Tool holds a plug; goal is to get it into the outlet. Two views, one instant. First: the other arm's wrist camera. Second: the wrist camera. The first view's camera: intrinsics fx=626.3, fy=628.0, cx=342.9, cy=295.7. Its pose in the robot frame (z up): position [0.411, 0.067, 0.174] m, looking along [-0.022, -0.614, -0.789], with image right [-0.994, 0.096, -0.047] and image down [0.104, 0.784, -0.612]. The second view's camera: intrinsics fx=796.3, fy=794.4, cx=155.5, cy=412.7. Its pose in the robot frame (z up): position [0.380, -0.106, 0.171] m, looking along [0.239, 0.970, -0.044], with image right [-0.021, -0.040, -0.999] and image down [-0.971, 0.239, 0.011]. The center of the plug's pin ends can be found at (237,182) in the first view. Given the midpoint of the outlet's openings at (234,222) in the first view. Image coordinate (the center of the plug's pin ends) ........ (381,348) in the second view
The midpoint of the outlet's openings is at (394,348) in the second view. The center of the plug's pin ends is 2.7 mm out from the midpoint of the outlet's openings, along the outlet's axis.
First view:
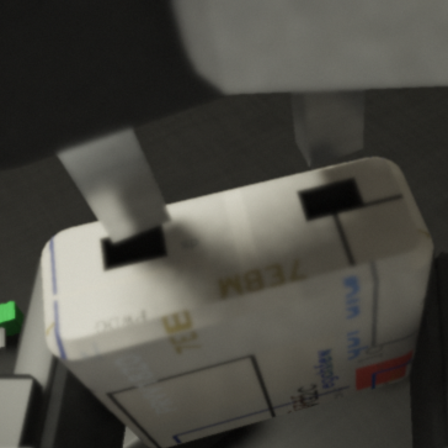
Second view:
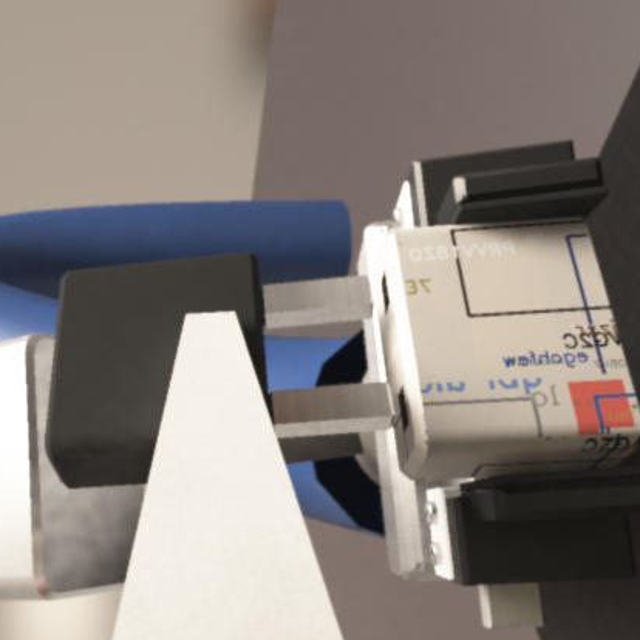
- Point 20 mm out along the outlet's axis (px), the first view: (191,75)
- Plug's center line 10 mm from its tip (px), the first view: (220,117)
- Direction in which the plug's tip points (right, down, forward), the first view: [0.01, 0.45, 0.89]
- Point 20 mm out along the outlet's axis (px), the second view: (271,355)
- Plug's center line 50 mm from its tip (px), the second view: (78,374)
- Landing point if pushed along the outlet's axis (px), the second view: (398,347)
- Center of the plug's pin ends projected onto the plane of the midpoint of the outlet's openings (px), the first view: (241,198)
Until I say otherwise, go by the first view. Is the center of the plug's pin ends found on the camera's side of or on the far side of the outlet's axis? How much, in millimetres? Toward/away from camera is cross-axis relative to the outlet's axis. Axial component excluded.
Far side, 3 mm
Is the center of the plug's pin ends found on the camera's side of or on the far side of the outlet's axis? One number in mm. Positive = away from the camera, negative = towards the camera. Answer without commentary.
3
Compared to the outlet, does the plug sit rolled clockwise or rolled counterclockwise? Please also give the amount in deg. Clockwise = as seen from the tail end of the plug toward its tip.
Counterclockwise, 9.0 deg
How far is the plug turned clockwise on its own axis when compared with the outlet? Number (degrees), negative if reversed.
-9.0
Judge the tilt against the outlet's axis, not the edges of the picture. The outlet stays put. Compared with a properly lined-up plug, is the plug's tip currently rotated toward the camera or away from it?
The tip is rotated 3.4° away from the camera.
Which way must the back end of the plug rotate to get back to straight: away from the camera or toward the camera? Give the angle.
Away from the camera, 3.4°
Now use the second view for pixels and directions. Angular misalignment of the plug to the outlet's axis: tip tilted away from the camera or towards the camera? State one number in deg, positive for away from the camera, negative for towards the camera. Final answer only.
-2.9
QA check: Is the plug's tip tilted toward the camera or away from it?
The tip is tilted 2.9° toward the camera.
